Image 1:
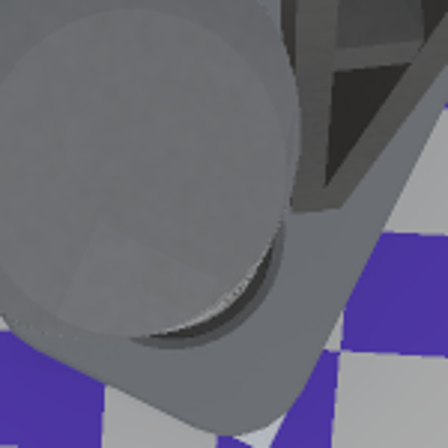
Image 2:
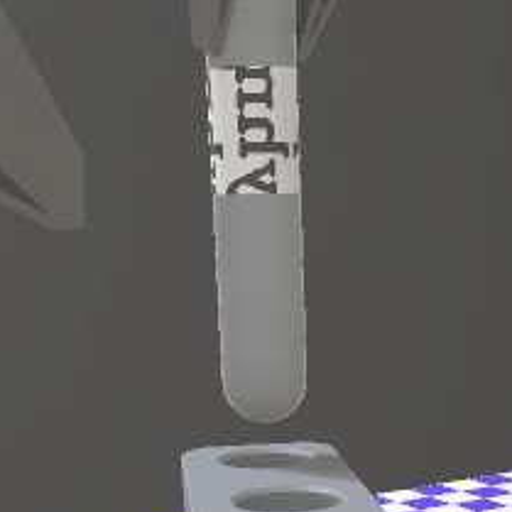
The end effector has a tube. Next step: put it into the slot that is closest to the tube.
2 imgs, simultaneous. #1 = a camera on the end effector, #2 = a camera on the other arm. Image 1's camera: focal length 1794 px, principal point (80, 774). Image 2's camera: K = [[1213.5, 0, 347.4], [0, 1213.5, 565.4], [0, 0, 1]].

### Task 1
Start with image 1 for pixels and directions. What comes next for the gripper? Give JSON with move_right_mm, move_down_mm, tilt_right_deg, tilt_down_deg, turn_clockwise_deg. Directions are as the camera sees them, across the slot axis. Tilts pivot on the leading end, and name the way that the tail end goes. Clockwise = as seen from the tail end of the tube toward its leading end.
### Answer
{"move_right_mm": 0.0, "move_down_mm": 0.1, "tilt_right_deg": 0, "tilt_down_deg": 0, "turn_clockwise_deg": 0}
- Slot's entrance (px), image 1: (173, 236)
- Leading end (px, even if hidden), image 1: (170, 231)
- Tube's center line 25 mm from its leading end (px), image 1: (161, 219)
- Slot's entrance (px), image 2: (267, 457)
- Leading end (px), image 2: (266, 421)
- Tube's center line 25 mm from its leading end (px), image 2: (261, 313)
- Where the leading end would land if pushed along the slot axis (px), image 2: (267, 457)
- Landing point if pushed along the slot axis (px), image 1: (173, 235)
